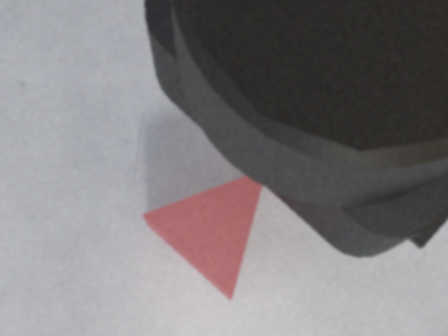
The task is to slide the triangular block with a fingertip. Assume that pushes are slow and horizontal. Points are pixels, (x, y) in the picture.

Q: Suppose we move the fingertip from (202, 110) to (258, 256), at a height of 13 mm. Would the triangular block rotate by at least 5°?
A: Yes
